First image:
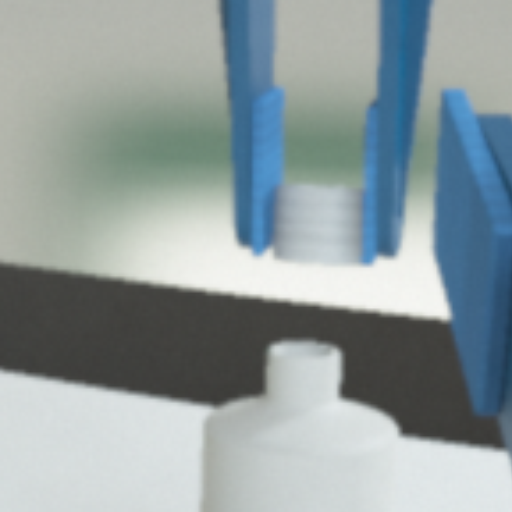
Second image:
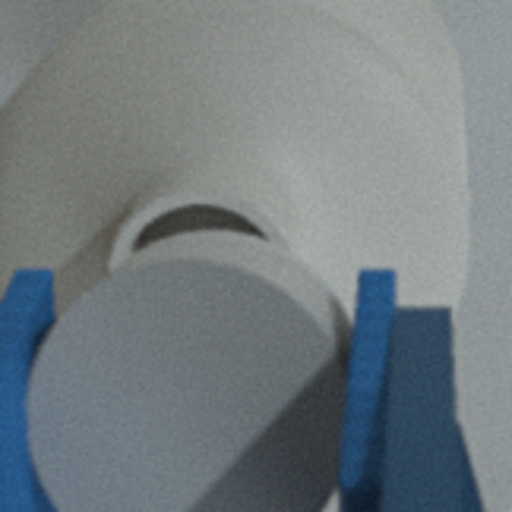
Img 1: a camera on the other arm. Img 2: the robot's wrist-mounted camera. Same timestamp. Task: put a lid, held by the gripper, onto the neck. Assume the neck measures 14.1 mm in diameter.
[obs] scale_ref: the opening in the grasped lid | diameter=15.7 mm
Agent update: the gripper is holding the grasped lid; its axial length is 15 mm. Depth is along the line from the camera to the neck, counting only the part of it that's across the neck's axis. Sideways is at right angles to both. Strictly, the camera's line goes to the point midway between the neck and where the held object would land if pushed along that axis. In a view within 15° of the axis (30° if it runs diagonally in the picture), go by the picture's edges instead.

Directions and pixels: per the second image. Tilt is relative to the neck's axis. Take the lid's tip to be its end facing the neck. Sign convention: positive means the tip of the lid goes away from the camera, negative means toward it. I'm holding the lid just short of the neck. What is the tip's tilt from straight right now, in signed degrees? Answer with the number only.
6

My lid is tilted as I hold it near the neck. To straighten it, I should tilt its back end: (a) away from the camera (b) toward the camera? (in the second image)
a

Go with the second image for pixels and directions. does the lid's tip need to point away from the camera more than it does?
no

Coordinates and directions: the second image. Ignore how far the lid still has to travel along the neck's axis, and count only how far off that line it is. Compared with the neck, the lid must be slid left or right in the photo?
Left

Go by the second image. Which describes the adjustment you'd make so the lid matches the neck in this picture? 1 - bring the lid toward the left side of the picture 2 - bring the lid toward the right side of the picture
1

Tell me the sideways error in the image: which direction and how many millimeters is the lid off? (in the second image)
Right, 3.1 mm

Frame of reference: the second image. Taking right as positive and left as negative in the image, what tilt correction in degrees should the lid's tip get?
-3°

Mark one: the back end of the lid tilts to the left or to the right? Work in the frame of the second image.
left

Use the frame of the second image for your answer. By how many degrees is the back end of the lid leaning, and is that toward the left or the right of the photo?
3°, toward the left.
